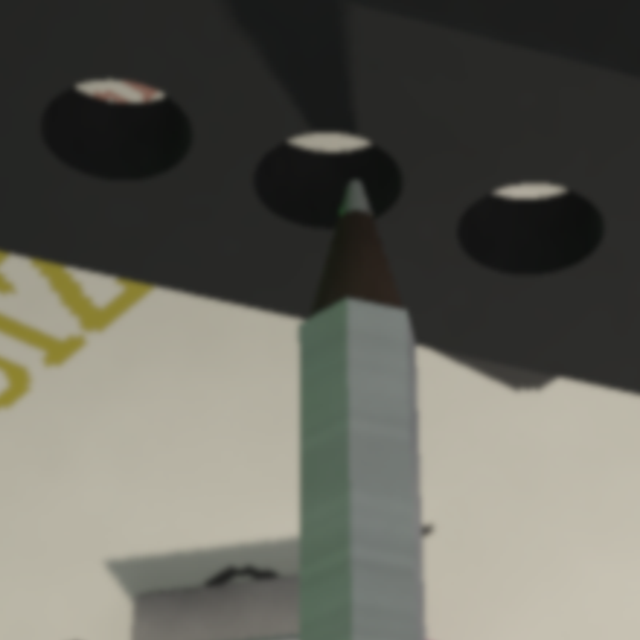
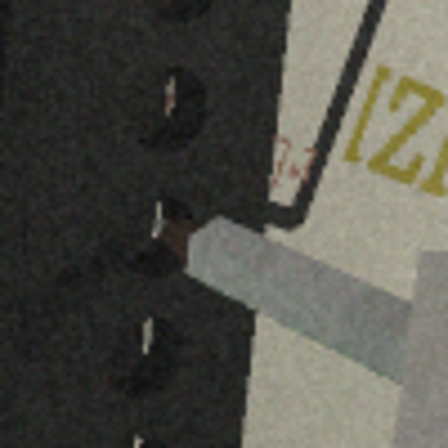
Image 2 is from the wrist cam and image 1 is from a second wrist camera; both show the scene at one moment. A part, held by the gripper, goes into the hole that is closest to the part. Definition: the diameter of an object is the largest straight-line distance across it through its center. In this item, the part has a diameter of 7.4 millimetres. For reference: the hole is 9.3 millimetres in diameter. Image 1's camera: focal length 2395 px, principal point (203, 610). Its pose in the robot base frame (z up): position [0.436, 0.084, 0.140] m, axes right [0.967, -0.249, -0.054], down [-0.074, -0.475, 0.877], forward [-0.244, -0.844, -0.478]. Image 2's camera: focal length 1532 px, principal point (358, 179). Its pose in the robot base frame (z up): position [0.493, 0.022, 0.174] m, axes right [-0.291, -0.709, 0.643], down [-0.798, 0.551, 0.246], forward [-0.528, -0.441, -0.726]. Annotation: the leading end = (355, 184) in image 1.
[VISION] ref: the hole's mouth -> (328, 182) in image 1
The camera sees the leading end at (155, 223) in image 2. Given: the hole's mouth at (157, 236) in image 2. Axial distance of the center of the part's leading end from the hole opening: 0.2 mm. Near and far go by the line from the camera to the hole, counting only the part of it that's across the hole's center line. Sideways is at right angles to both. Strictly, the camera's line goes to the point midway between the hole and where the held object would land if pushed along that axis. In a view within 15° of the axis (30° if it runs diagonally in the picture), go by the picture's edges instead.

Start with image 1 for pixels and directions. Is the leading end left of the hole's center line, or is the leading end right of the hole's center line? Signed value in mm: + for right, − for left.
2
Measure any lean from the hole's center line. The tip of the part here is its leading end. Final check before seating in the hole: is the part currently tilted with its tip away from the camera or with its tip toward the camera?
It is tilted with its tip 1.8° away from the camera.
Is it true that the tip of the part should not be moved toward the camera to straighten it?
No
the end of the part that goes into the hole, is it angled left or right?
left
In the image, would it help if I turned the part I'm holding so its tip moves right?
Yes
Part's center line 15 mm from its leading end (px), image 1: (358, 382)
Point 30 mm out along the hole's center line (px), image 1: (312, 608)
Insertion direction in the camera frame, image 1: [0.05, -0.88, 0.48]
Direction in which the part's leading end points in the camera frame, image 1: [0.02, -0.86, 0.51]
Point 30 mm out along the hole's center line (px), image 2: (339, 327)
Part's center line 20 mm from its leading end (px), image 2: (263, 275)
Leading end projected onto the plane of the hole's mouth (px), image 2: (154, 223)
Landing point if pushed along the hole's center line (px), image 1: (355, 182)
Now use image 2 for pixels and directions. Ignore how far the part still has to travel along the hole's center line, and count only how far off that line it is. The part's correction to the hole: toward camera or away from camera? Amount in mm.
Away from camera, 1 mm.
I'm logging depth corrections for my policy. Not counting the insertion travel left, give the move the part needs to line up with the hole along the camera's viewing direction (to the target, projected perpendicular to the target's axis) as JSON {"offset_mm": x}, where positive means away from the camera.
{"offset_mm": 1}
